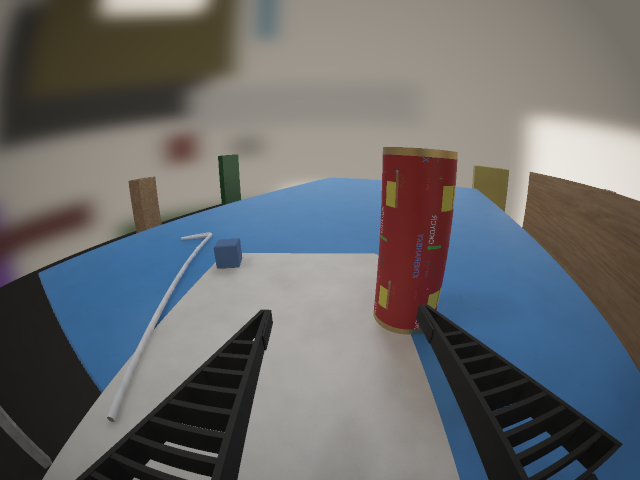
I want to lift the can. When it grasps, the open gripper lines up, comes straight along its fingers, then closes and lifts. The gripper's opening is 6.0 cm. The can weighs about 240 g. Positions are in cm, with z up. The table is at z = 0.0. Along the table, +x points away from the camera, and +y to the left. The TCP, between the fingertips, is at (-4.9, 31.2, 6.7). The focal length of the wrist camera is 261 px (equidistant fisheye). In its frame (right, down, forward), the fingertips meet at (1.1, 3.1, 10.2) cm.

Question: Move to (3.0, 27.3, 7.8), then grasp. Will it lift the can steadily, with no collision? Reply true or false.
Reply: false
